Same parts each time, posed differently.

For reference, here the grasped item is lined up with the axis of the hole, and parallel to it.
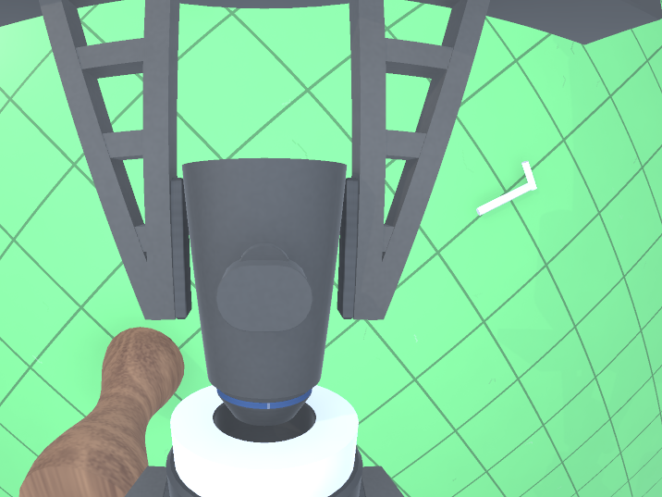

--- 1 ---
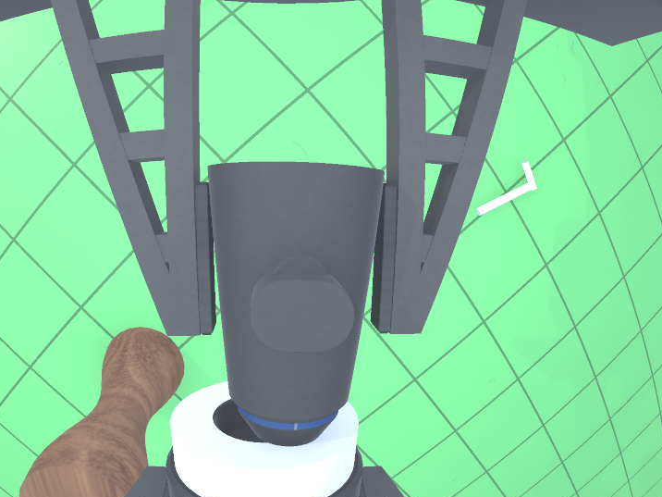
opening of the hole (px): [264, 415]

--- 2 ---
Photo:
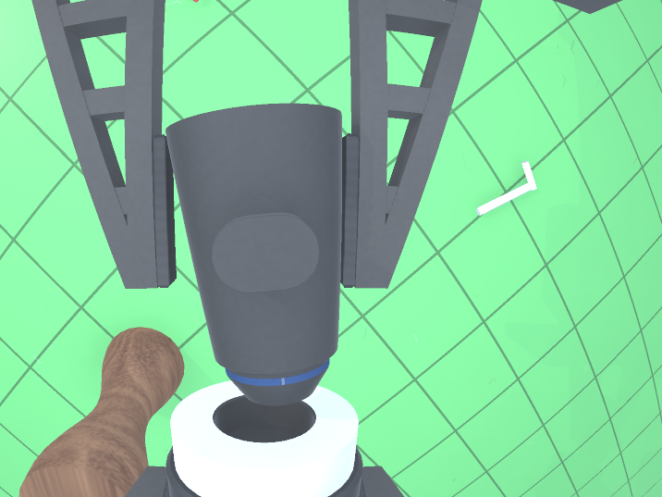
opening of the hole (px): [264, 415]

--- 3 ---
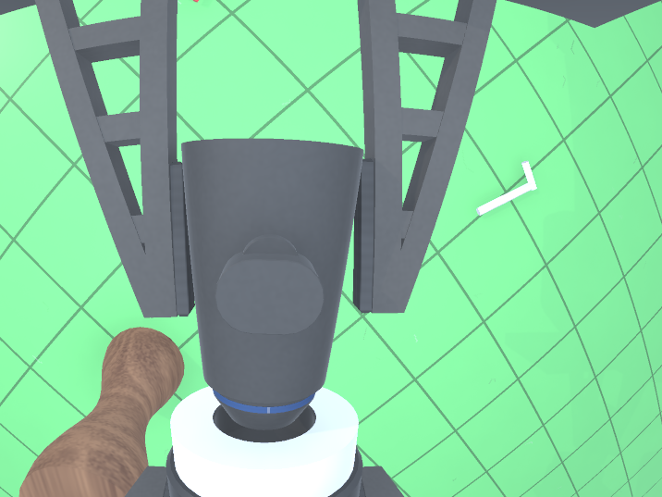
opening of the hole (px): [264, 415]

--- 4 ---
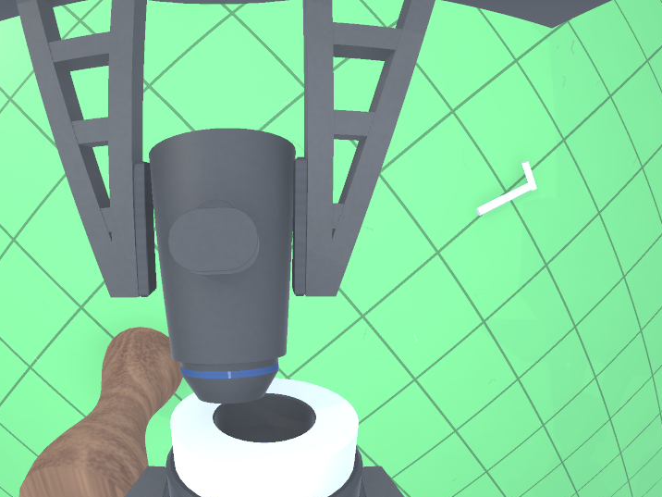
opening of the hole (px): [264, 415]

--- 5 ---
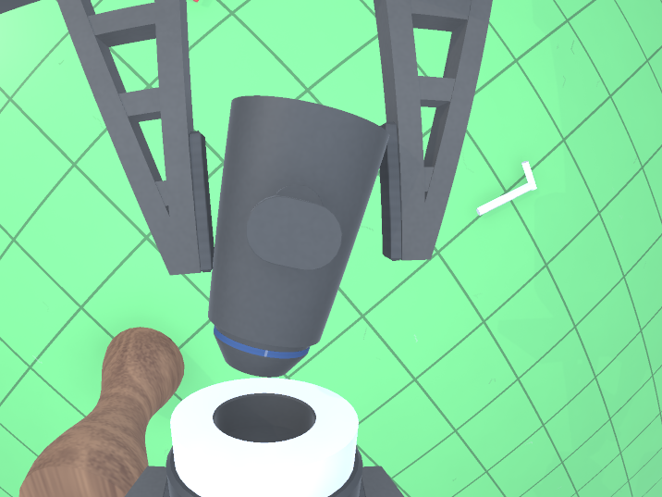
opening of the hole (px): [264, 415]

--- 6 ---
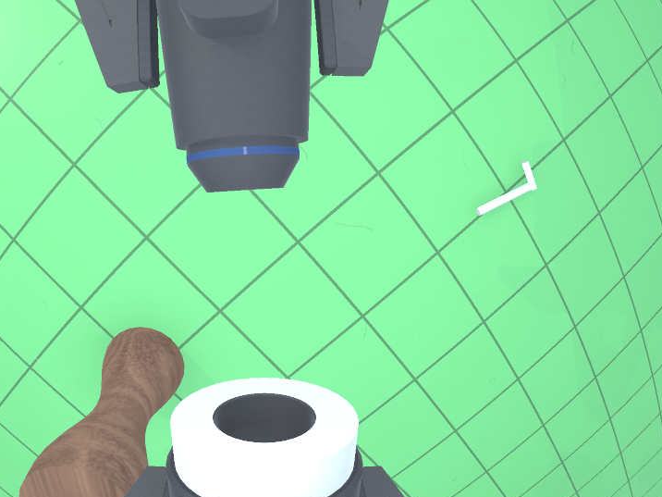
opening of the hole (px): [264, 415]

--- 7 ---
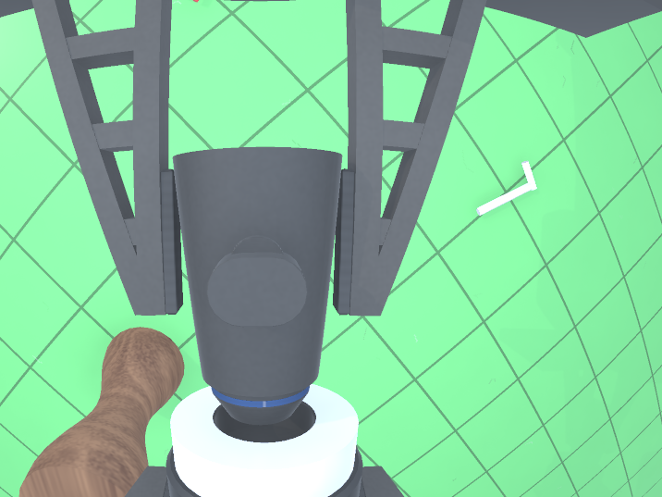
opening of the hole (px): [264, 415]
